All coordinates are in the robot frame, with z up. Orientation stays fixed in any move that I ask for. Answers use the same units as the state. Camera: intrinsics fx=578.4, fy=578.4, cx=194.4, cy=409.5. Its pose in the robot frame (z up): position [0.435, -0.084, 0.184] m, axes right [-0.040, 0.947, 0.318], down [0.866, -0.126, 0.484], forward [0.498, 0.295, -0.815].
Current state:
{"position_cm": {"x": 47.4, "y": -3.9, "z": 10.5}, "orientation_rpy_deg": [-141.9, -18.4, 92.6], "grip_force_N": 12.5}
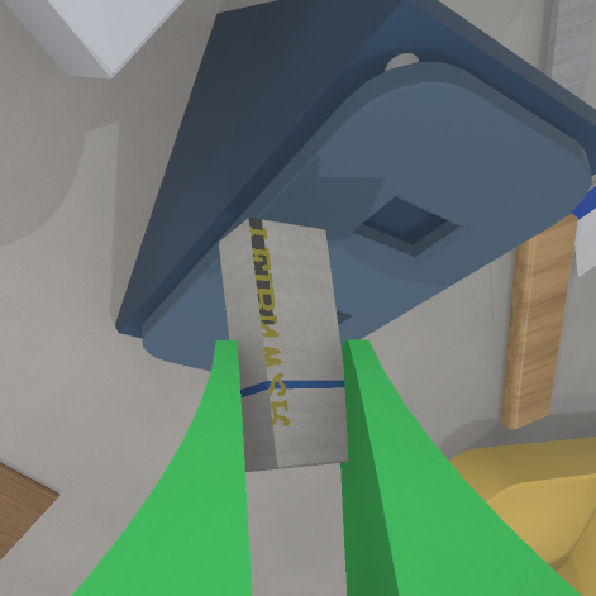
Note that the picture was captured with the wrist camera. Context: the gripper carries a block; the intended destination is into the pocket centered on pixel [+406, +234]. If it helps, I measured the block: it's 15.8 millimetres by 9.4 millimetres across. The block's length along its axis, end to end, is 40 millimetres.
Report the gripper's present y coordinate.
-3.9

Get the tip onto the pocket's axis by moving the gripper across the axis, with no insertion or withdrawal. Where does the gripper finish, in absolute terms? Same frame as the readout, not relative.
{"x": 48.3, "y": -0.9, "z": 10.7}

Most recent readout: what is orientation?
[-141.9, -18.4, 92.6]
